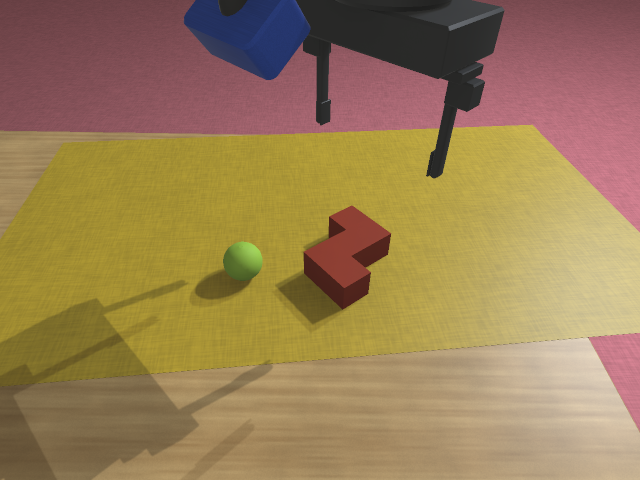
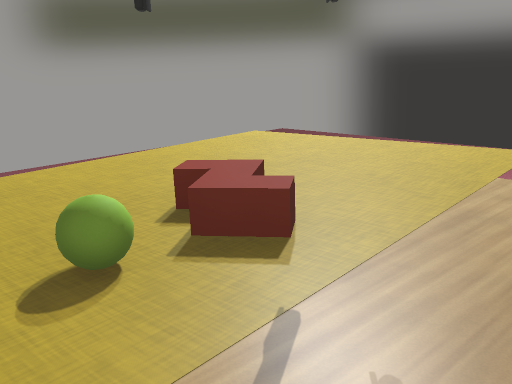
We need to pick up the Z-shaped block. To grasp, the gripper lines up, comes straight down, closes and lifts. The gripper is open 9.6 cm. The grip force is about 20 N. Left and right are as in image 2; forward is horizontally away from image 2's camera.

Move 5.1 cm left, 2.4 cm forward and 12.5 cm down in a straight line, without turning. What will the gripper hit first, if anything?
The Z-shaped block
